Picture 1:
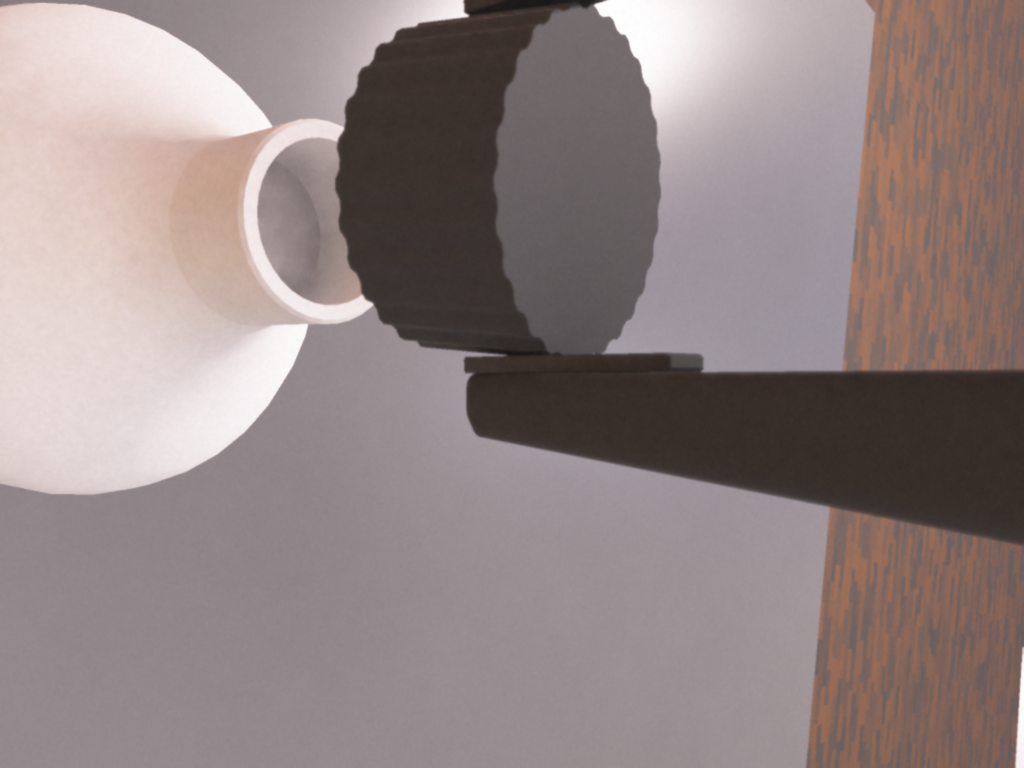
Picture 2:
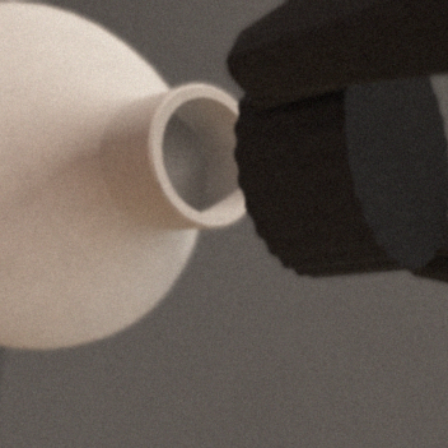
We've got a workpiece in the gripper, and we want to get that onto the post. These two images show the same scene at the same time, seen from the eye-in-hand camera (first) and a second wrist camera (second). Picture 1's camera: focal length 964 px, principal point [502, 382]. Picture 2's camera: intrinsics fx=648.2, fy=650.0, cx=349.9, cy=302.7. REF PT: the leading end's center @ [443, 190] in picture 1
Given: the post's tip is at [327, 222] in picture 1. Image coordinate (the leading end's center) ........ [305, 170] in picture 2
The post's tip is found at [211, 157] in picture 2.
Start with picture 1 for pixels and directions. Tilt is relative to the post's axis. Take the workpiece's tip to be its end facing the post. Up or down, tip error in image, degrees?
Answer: Up 6°
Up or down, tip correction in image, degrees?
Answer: Down 6°
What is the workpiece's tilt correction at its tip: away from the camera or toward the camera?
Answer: The tip needs 7° away from the camera.
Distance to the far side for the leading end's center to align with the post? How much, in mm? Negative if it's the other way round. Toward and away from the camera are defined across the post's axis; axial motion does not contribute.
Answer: 4.9
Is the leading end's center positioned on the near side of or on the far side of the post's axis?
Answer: Near side
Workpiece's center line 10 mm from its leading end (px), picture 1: [545, 189]
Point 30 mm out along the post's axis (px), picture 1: [554, 189]
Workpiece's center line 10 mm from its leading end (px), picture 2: [375, 157]
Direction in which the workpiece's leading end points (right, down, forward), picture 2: [-0.85, 0.05, 0.52]
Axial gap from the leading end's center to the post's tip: 22.1 mm
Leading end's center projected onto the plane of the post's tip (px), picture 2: [196, 183]
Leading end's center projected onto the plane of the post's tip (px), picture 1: [287, 215]
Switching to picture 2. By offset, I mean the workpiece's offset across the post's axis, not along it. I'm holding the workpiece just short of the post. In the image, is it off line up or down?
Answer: down
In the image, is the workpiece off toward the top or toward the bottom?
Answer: Bottom
